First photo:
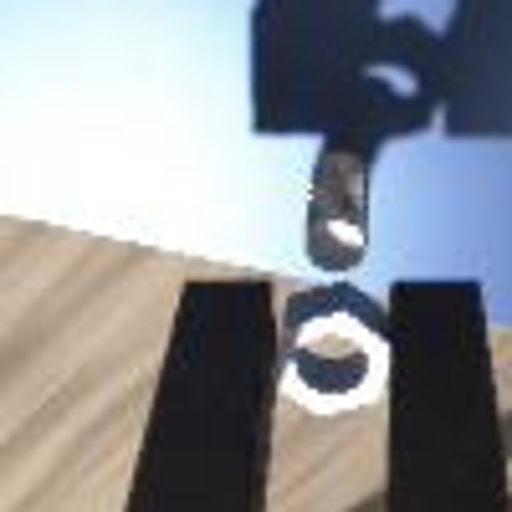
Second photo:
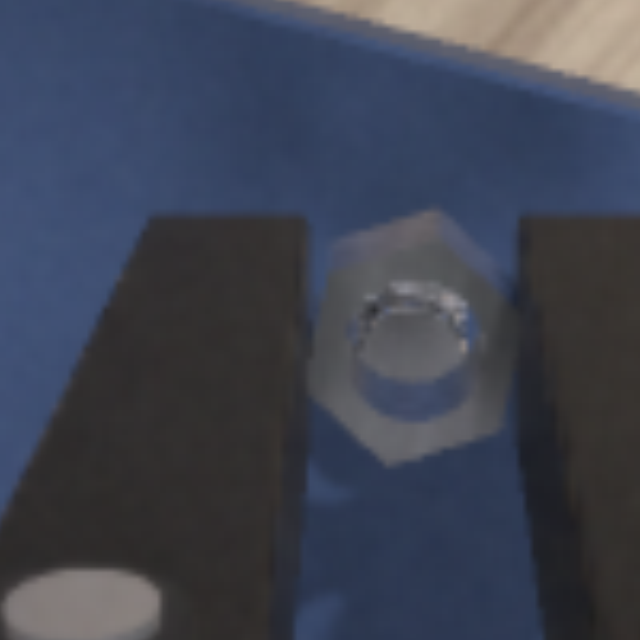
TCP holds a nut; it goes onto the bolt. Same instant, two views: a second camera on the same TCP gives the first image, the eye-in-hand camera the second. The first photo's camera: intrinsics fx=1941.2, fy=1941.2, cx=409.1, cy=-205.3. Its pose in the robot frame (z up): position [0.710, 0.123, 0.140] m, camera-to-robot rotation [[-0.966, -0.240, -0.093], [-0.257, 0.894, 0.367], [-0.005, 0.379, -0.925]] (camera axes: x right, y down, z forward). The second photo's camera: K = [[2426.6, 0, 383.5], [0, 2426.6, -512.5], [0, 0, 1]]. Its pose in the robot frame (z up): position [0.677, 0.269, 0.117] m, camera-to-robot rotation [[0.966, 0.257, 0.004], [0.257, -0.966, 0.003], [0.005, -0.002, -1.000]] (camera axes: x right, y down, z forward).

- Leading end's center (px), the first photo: (333, 327)
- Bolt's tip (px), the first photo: (335, 247)
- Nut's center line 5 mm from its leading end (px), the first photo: (331, 363)
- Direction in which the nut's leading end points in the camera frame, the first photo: [0.00, -0.38, 0.93]
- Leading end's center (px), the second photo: (412, 315)
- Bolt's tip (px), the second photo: (411, 362)
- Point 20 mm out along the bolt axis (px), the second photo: (418, 526)
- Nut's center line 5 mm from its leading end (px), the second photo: (413, 351)
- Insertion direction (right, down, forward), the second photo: [0.00, 0.00, 1.00]
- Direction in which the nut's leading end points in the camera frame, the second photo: [0.00, 0.00, 1.00]
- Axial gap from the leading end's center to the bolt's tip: 6 mm
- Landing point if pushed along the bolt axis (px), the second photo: (410, 277)
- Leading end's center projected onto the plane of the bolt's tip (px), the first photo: (336, 287)
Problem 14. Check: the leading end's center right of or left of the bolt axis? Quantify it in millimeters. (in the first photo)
0 mm
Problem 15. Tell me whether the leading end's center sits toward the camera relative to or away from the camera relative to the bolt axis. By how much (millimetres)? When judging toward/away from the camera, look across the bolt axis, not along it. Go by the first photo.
Away, 4 mm
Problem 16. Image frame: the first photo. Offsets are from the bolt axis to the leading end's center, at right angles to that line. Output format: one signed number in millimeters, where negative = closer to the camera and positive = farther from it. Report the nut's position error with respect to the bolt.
4
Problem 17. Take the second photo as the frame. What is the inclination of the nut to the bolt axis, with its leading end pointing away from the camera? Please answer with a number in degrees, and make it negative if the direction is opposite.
0
